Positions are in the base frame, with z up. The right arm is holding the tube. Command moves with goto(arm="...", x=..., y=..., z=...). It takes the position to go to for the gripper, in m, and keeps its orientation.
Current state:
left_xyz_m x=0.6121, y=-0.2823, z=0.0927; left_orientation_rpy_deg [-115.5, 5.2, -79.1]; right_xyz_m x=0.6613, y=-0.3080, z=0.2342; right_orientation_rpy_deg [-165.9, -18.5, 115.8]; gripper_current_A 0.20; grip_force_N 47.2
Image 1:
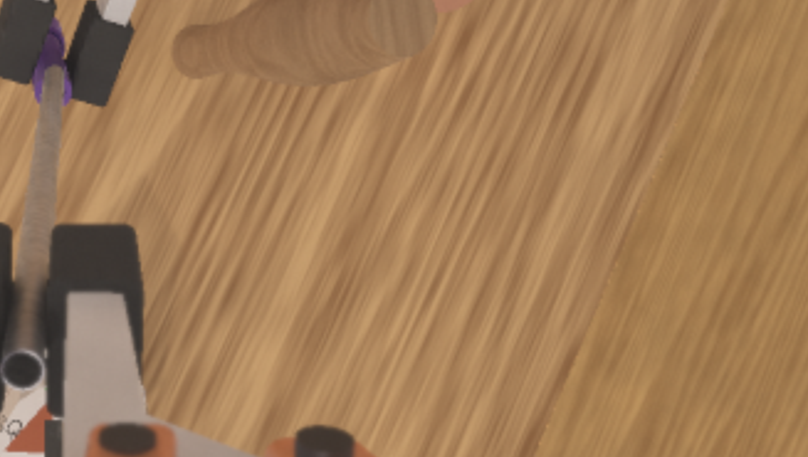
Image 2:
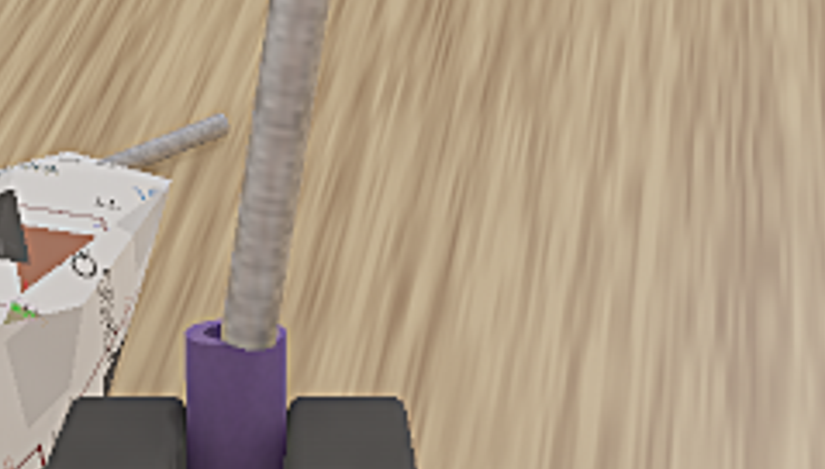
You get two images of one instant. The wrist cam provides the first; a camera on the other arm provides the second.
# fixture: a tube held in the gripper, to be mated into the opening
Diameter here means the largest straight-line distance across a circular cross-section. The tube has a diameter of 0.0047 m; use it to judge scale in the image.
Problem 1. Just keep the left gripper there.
goto(arm="left", x=0.6121, y=-0.2823, z=0.0927)
